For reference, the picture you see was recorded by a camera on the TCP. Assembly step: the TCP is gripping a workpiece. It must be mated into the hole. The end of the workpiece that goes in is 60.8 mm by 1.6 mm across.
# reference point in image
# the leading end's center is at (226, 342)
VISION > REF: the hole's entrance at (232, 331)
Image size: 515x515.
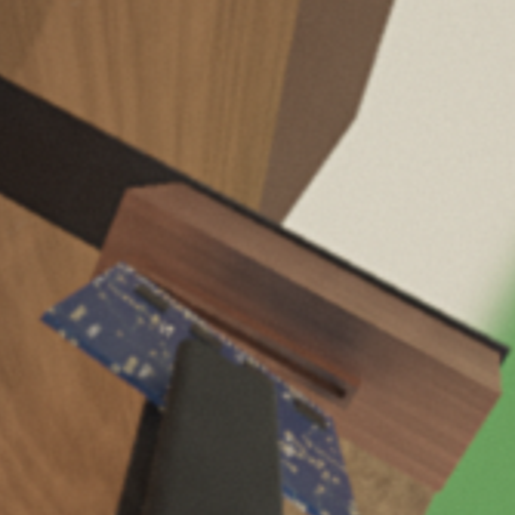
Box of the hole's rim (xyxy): [124, 266, 347, 400]
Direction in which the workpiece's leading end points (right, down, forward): [0.02, -0.17, 0.99]
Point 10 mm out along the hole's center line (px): (218, 341)
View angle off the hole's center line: 23°
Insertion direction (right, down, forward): [0.29, -0.19, 0.94]
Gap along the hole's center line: 8.1 mm
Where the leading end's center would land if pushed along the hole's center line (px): (237, 334)
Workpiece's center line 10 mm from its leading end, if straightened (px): (212, 354)
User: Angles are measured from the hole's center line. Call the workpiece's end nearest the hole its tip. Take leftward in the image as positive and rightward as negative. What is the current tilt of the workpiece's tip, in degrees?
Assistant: 16°
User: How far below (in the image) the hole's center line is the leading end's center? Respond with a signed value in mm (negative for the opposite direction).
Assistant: 0.6
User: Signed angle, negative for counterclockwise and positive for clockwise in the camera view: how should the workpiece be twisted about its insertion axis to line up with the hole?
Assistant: -11°
